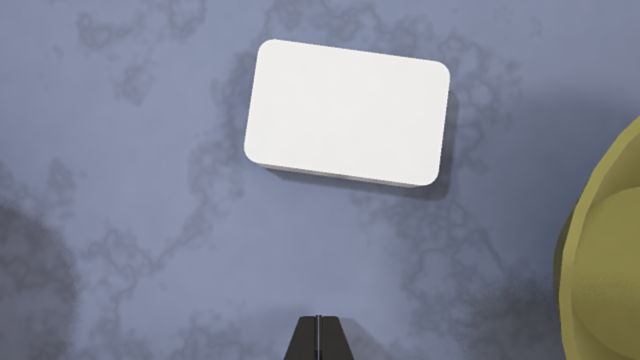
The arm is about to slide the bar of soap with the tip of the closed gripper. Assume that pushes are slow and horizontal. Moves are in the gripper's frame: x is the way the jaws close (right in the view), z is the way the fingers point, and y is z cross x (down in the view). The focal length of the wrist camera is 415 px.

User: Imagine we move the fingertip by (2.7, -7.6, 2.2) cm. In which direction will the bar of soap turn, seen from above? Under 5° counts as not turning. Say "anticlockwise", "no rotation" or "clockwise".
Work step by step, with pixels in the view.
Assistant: The push goes from (318, 321) to (382, 127).
In the view, it goes mostly up.
The center of mass is at (345, 117).
The push's line passes right of the center of mass.
Pushing up, right of the center of mass, turns it counterclockwise.
Answer: anticlockwise

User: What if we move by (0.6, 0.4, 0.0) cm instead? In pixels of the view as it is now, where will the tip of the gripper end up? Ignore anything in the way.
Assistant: (334, 330)
